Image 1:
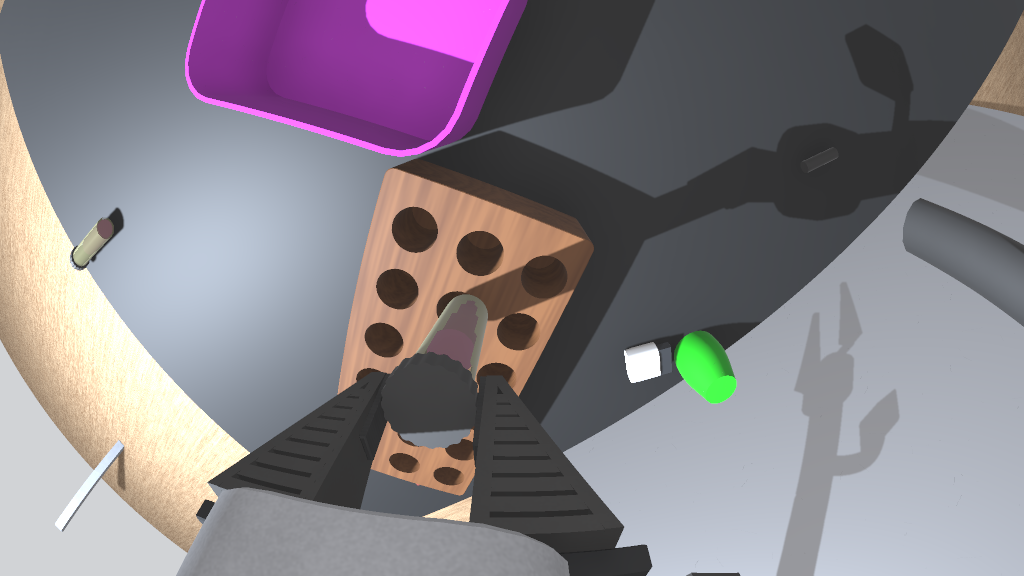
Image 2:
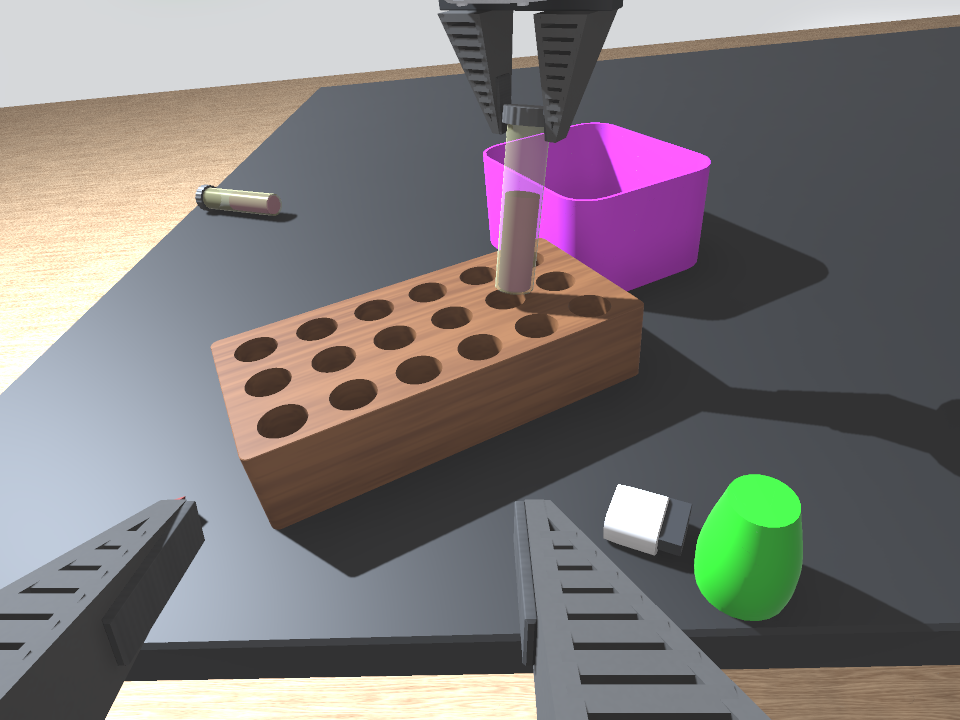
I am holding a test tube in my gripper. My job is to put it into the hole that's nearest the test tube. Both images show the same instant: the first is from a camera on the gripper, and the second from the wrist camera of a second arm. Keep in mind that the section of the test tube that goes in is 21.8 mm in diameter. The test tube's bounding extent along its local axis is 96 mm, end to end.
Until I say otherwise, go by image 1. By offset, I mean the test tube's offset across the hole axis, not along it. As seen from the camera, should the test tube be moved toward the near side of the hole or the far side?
far
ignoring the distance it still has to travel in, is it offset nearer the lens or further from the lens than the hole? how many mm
nearer the lens, 3 mm
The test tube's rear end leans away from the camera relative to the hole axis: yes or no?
no
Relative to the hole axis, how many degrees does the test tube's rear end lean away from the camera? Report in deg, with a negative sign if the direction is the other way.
-13
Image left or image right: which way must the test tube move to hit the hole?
Image left
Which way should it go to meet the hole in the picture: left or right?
Left
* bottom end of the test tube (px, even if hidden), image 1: [466, 314]
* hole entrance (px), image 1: [458, 311]
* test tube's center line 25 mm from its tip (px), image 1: [460, 329]
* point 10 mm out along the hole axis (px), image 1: [455, 320]
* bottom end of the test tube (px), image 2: [514, 288]
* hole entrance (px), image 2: [505, 298]
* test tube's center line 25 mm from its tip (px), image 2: [517, 245]
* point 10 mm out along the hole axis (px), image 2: [504, 283]
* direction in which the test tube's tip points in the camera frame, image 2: [-0.06, 0.89, 0.45]
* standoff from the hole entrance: 7 mm
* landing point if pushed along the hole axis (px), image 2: [514, 299]
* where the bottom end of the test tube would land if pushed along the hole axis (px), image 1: [468, 308]
